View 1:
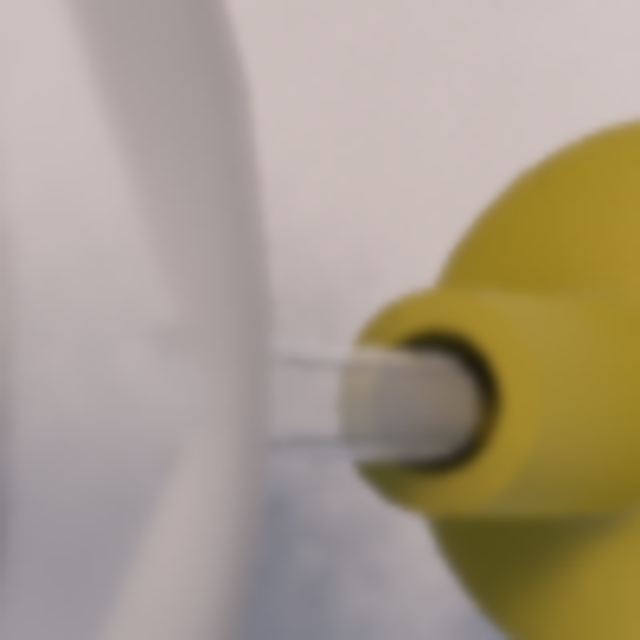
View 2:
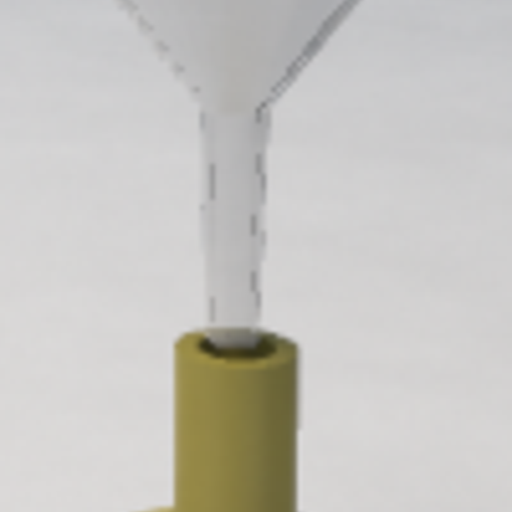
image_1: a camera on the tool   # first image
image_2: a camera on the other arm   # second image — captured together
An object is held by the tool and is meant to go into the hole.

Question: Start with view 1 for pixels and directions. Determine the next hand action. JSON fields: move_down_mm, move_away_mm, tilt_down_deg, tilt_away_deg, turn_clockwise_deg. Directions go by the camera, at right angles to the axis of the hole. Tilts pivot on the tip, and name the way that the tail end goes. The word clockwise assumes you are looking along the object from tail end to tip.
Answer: {"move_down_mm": -0.2, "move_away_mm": 0.4, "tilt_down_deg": 0, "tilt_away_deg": 0, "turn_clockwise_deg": 0}
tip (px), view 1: x=433, y=406
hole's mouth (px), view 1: x=434, y=402
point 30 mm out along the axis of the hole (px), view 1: x=61, y=389
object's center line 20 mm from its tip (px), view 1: x=197, y=399
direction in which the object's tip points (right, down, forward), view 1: [0.70, 0.00, 0.71]
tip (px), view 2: x=231, y=338
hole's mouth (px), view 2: x=236, y=347
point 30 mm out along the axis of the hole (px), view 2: x=240, y=39
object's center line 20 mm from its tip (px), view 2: x=234, y=134
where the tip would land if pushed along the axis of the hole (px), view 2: x=231, y=346
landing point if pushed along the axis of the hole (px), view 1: x=442, y=406
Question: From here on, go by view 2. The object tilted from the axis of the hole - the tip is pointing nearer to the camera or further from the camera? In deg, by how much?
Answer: 0 degrees
